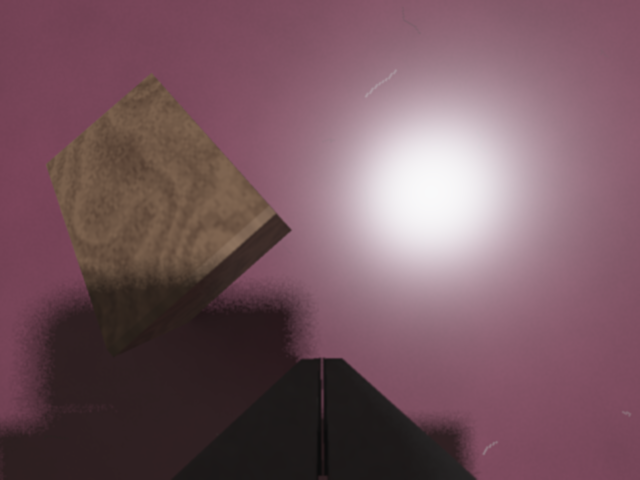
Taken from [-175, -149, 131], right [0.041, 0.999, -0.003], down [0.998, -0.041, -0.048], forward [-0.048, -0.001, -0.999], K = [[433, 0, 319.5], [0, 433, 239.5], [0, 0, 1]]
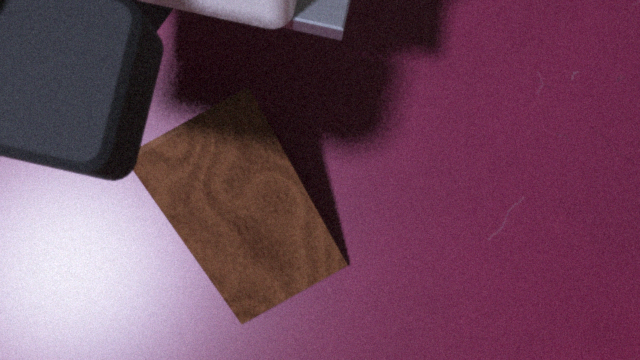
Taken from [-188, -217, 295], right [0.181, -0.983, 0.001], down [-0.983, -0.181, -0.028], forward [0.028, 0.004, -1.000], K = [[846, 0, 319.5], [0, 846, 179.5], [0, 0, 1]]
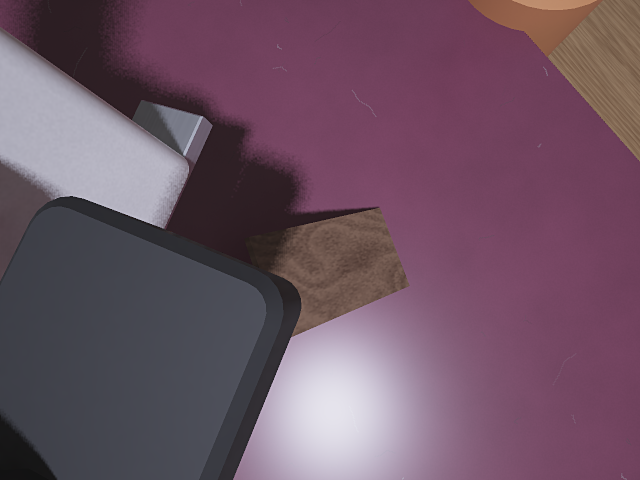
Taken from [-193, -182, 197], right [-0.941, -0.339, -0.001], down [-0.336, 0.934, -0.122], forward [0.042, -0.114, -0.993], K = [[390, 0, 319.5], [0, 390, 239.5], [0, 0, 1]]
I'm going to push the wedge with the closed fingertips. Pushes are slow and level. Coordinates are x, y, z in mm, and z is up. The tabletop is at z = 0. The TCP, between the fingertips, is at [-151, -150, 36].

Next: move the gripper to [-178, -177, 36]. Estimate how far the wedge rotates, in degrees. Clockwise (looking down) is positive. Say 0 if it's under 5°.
0

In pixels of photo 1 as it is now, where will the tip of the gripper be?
[192, 254]
